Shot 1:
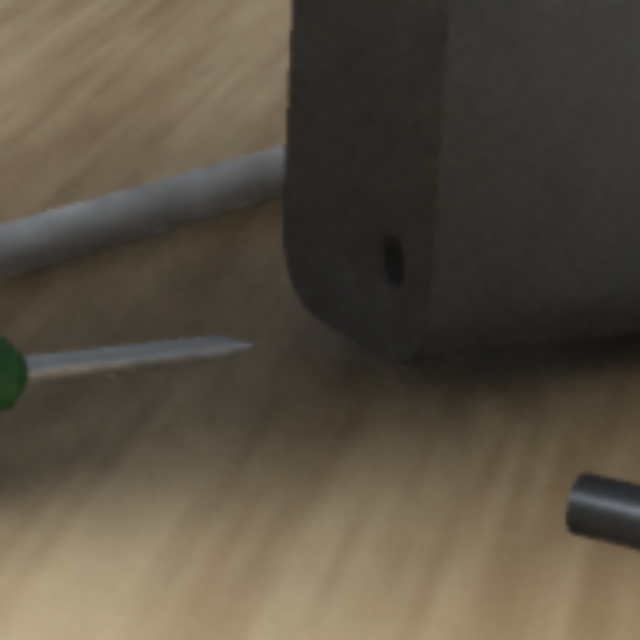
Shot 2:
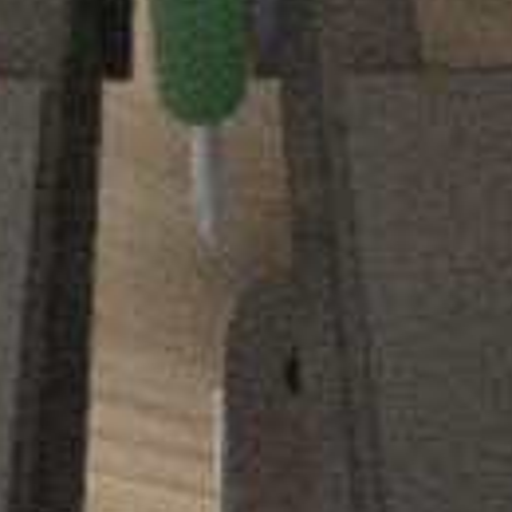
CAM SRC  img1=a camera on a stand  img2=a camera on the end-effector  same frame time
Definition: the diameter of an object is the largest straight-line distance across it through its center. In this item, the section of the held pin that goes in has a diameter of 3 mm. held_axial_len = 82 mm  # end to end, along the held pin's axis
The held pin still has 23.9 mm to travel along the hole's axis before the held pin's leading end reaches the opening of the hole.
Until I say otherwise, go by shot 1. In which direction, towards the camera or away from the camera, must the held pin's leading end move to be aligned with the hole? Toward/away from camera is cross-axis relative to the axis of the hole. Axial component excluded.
away
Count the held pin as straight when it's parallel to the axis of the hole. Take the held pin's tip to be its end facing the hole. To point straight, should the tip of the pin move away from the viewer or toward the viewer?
toward
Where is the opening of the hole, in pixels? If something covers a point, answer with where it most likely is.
x=390, y=262
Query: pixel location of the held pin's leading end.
x=252, y=344
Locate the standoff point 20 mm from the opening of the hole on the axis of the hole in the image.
x=241, y=279
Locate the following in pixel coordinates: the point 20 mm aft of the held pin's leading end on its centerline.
x=91, y=363
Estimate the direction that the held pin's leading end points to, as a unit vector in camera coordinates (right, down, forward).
[0.87, -0.11, 0.47]
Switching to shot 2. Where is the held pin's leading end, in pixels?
x=210, y=241
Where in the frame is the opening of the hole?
x=309, y=370
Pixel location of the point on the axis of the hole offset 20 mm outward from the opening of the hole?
x=320, y=292
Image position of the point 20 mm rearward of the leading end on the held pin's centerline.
x=205, y=144
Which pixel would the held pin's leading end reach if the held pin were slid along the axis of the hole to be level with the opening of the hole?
x=210, y=339
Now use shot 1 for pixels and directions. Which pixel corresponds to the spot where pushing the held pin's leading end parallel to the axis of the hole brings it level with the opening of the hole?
x=436, y=321
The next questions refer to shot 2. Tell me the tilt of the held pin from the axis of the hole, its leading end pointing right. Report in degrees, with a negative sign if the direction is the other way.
+1
